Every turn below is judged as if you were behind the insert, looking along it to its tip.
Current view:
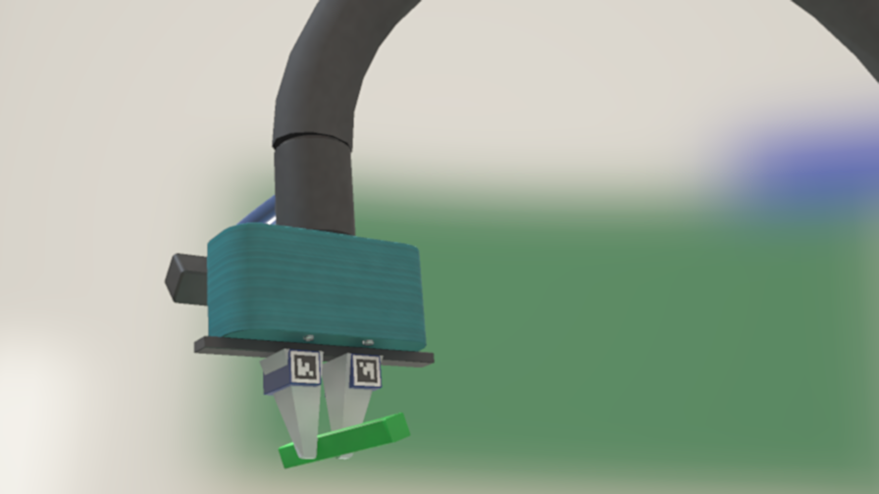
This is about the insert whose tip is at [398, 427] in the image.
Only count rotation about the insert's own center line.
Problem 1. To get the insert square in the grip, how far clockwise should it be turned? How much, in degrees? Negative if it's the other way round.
-19
